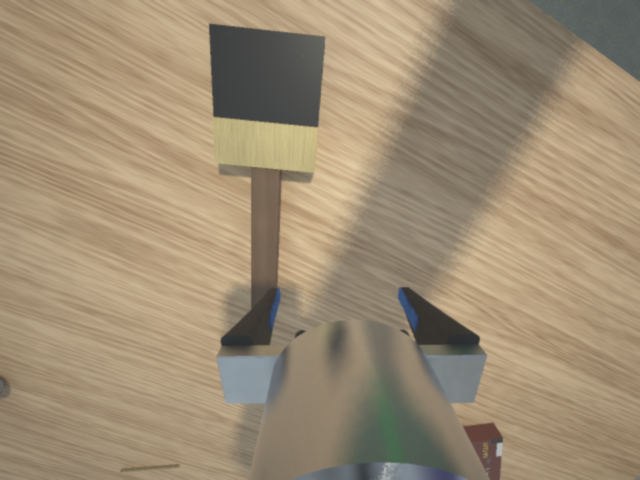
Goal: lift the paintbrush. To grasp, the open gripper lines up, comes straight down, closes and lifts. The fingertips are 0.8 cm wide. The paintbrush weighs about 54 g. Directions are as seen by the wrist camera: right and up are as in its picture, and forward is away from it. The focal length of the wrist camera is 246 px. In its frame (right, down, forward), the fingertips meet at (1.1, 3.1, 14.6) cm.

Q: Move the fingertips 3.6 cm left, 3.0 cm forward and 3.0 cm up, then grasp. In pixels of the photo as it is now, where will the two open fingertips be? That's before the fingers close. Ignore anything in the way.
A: (237, 243) and (334, 242)

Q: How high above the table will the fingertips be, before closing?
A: 0.8 cm

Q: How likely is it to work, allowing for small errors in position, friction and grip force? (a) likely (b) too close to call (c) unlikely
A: a

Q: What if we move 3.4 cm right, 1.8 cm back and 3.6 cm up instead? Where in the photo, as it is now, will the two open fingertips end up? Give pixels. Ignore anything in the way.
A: (338, 231) and (473, 230)

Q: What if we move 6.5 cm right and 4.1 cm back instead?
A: (416, 313) and (579, 312)
